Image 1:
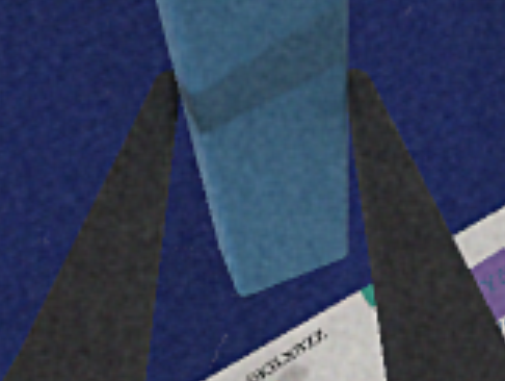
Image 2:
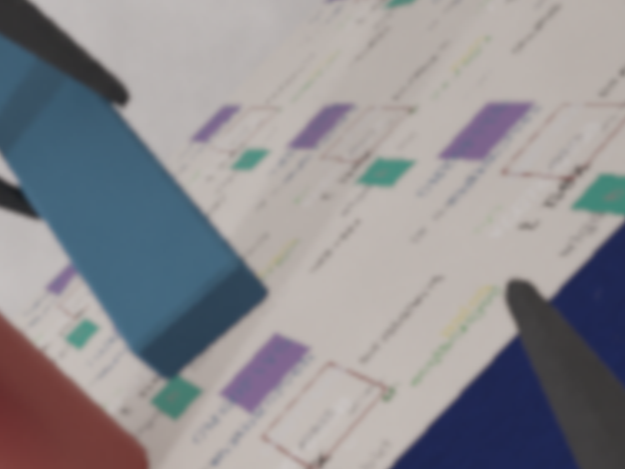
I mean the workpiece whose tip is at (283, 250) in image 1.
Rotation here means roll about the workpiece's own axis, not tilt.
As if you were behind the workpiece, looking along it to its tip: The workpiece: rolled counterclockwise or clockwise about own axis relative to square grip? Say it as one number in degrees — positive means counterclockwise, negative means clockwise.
+20
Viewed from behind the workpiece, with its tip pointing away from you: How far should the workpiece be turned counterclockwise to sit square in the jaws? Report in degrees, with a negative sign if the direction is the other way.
-20
